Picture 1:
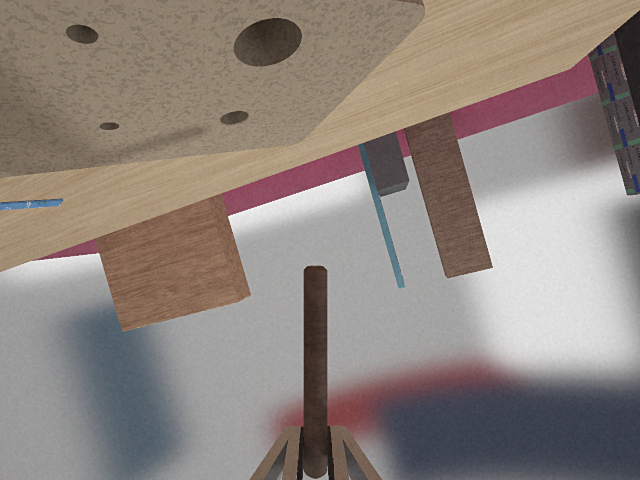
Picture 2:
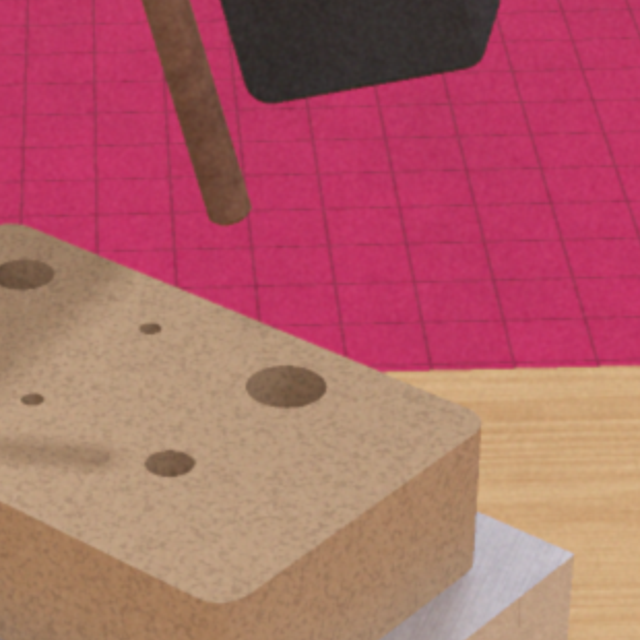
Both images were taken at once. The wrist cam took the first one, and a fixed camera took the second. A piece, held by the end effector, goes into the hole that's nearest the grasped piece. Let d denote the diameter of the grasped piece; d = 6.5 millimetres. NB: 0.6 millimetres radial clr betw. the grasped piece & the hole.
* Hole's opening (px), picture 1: (234,118)
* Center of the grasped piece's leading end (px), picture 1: (315,266)
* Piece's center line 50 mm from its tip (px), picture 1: (315,450)
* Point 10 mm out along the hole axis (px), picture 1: (244,154)
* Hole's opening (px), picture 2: (169,462)
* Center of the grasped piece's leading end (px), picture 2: (231,218)
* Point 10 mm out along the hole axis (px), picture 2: (168,408)
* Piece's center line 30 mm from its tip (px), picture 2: (175,32)
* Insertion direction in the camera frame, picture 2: [0.03, 0.84, 0.54]
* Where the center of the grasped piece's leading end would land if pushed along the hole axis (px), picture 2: (231,470)
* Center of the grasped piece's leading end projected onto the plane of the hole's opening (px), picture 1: (269,108)

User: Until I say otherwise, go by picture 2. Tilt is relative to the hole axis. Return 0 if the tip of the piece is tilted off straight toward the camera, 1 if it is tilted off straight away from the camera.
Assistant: 0

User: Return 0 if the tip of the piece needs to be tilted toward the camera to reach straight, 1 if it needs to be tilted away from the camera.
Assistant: 1
